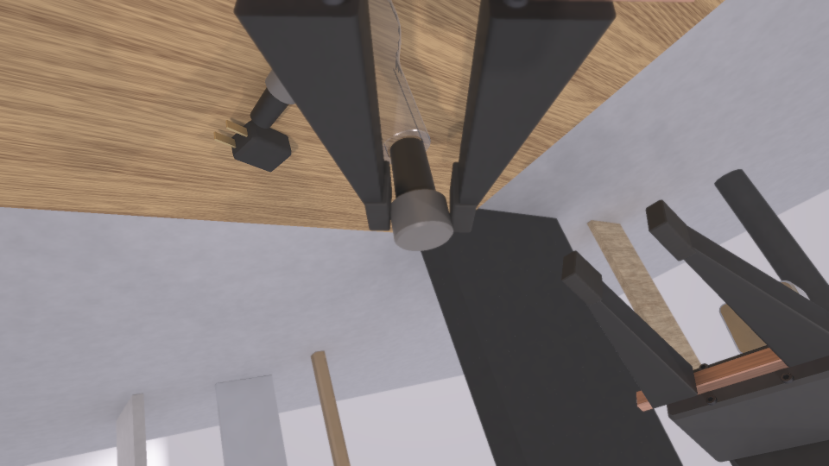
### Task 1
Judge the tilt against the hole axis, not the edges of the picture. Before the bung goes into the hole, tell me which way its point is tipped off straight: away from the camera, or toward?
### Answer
Away

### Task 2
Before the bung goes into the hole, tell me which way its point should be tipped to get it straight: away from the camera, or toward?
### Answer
Toward

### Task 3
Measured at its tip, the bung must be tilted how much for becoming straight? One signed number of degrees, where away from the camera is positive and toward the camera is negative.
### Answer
-3.1°

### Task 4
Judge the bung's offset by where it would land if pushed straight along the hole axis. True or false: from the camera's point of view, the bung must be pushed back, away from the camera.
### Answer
True

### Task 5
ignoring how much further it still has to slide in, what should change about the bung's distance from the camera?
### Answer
make it farther

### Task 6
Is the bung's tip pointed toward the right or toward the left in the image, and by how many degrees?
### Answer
Toward the right, 7.9°

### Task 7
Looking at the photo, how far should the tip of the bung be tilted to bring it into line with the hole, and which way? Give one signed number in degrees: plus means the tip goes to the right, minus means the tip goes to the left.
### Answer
-7.9°

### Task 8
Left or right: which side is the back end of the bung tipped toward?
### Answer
Left
